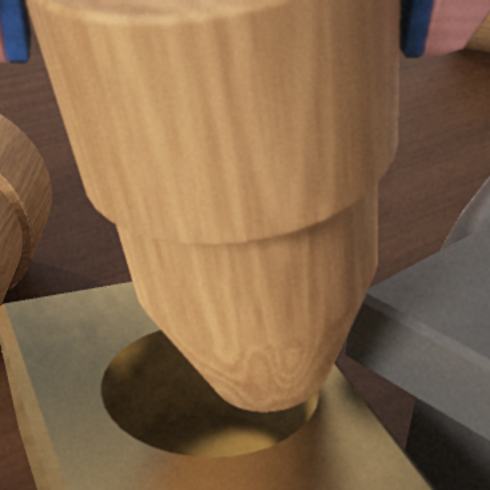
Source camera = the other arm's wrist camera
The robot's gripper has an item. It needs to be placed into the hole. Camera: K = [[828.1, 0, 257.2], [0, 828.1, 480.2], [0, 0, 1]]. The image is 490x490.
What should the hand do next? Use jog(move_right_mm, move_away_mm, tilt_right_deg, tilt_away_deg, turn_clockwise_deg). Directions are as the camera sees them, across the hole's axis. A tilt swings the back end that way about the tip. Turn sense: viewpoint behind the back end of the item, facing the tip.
jog(-8.6, -1.8, 9, 7, 0)

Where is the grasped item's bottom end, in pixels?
(270,367)

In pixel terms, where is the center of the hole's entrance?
(210,383)

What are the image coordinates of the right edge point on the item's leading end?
(330,362)

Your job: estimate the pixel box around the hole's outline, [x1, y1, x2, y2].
[101, 322, 319, 457]

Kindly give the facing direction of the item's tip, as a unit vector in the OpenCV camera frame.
[0.12, 0.62, 0.78]

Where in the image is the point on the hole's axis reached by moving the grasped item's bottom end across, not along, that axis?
(210,373)

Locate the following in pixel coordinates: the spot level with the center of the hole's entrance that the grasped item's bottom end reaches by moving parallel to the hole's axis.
(269,377)

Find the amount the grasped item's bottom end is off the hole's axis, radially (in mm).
8.8
